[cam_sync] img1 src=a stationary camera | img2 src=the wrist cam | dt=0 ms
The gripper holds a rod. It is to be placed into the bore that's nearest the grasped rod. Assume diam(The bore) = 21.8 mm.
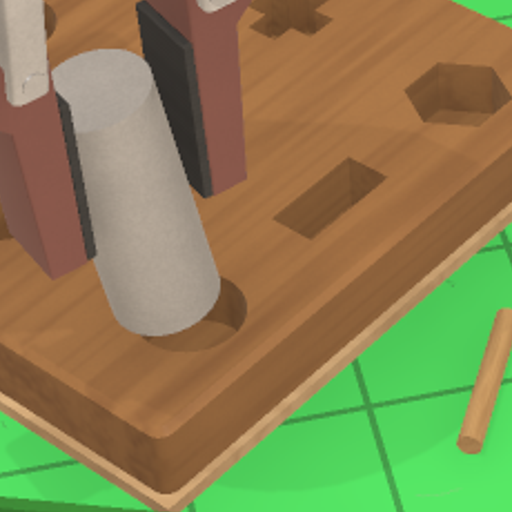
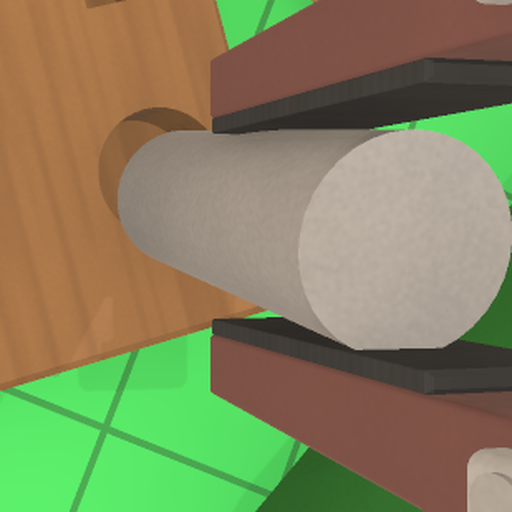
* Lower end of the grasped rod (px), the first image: [165, 293]
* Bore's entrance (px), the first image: [190, 311]
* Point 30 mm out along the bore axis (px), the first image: [176, 192]
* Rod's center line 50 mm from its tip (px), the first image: [98, 102]
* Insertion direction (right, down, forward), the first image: [0.05, 0.79, 0.61]
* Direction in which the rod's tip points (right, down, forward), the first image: [0.19, 0.73, 0.65]
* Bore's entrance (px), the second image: [161, 172]
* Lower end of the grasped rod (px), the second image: [182, 197]
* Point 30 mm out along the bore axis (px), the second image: [251, 147]
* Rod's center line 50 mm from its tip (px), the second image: [385, 241]
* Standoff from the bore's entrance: 7.7 mm
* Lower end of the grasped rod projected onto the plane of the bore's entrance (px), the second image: [163, 201]
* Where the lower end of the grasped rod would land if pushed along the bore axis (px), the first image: [169, 322]
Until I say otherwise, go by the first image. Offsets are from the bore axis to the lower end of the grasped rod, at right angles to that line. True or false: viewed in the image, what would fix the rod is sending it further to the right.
True
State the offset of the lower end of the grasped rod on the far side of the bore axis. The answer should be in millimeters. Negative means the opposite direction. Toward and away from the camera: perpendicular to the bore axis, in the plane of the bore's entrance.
-2.4
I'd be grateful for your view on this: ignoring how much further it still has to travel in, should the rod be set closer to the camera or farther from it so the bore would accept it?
farther
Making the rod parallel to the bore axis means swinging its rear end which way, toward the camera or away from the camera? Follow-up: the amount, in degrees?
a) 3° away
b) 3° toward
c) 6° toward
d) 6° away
a
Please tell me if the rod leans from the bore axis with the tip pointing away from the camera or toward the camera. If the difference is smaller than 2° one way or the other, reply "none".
Away
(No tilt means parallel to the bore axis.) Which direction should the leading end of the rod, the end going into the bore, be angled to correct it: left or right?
left
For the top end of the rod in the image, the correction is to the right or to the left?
right
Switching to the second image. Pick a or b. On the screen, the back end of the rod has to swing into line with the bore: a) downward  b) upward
b
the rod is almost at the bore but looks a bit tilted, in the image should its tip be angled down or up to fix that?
its tip should be angled down.
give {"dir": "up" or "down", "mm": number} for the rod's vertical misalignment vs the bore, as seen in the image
{"dir": "down", "mm": 4.7}
